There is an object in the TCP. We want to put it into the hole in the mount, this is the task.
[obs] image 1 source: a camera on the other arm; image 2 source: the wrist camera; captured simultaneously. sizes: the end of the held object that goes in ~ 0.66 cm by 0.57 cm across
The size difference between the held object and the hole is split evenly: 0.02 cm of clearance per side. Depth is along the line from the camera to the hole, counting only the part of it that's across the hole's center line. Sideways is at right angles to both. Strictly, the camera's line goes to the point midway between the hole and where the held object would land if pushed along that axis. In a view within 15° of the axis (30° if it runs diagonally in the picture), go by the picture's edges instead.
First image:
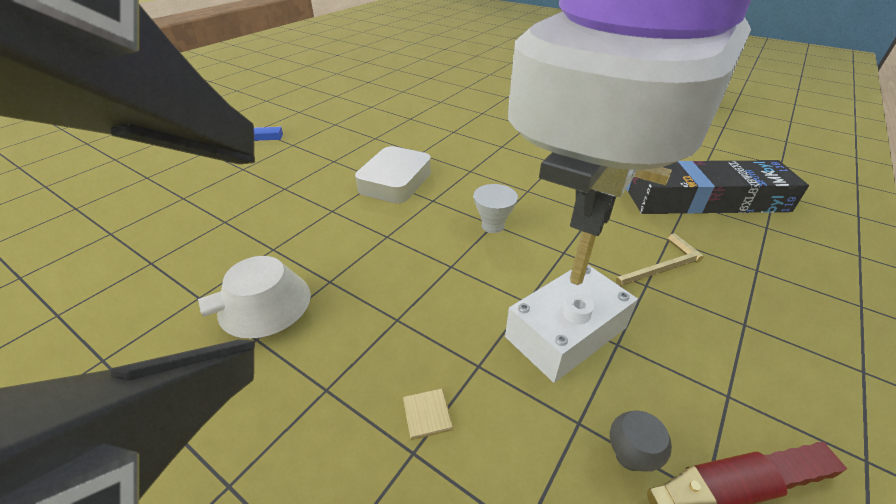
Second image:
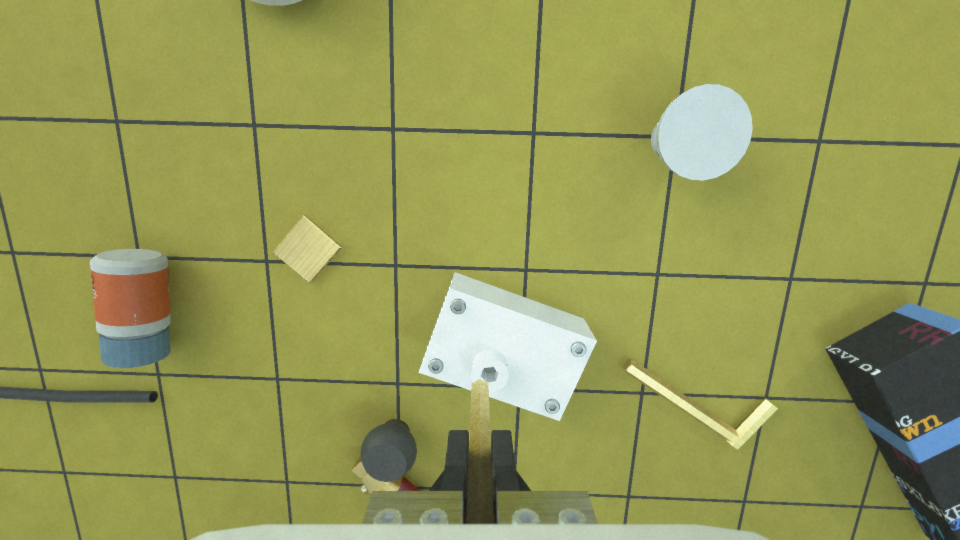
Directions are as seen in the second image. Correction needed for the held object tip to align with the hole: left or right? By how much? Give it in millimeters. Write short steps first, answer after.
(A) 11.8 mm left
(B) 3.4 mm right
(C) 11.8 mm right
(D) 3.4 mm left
Leading end at (480, 387), hole at (489, 375)
Gap along the axis ≈ 16.4 mm
Pushed straight in, it lands at (481, 365)
Its miss has a component of 9.0 px left
Scale that way ≈ 2.68 px/mm
Offset = 9.0 / 2.68 = 3.4 mm
Answer: B
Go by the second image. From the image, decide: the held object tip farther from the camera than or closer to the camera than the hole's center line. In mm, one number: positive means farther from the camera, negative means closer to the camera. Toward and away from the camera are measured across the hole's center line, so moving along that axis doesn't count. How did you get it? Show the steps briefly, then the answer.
The second image: leading end at (480, 387), hole at (489, 375)
The first image: leading end at (575, 281), hole at (579, 303)
Let g be the gap along the axis, d the offset away from the second image's camera, and s the offset to the right in the second image
s ≈ -3.4 mm
In the second image it looks 3.9 mm out along the axis: 0.46 g + 0.89 d + 0.02 s = 3.9
In the first image it looks 9.8 mm out along the axis: 0.71 g - 0.13 d + 0.69 s = 9.8
Solving: g = 16.4 mm, d = -4.0 mm
Answer: -4.0
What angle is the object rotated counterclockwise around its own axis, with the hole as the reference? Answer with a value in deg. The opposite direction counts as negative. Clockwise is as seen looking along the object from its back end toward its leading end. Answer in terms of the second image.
+20
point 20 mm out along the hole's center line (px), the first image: (588, 275)
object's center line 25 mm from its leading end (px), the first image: (586, 240)
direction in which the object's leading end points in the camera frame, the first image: [-0.01, 0.77, 0.64]
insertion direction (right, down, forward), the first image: [0.00, 0.76, 0.65]
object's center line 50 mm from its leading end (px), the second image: (480, 498)
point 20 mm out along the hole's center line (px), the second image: (489, 404)
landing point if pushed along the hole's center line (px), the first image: (569, 304)
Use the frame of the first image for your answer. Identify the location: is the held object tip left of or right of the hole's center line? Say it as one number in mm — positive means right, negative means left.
-4.7
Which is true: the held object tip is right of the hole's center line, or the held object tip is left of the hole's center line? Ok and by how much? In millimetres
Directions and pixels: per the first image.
left, 4.7 mm
